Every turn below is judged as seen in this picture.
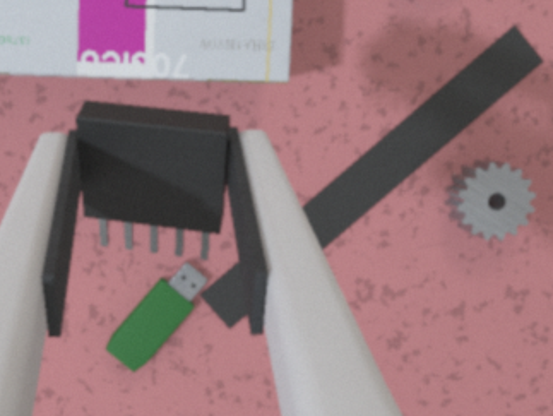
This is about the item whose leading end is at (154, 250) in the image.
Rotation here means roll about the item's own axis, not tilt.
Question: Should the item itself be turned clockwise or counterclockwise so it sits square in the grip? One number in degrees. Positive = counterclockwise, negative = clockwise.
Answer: 11.6

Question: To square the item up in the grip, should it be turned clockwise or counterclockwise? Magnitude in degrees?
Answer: counterclockwise, 11.6°
